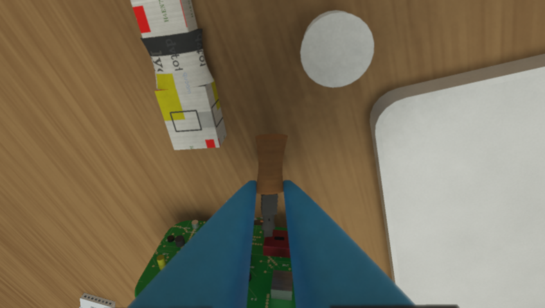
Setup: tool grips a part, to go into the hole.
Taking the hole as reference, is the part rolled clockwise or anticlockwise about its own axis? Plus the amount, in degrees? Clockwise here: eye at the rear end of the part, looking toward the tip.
Can't tell exactly from this view: probably between 10° anticlockwise and 44° anticlockwise. A closer look or another angle would help.
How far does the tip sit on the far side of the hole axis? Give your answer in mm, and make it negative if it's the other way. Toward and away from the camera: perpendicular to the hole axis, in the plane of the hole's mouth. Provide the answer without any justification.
0
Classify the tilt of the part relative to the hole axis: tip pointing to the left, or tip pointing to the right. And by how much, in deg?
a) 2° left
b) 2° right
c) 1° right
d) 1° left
a
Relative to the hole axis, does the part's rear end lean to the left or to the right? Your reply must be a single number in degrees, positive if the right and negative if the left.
+2
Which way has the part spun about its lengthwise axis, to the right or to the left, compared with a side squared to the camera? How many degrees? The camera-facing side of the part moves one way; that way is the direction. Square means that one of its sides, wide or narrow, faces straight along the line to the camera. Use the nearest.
Can't tell exactly from this view: somewhere between 11° left and 23° right. A closer look or another angle would help.
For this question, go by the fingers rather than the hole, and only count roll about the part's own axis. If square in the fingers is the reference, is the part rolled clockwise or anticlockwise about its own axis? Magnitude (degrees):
Unclear from this view: probably between 18° clockwise and 16° anticlockwise. A closer look or another angle would help.
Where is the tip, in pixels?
(267, 235)
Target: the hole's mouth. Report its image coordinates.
(279, 238)
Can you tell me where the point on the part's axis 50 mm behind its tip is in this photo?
(270, 155)
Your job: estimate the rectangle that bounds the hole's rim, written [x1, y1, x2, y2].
[274, 236, 284, 240]
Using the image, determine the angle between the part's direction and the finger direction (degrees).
72°
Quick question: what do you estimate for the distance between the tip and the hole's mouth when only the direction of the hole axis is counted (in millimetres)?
2 mm
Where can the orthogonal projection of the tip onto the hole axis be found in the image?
(279, 236)
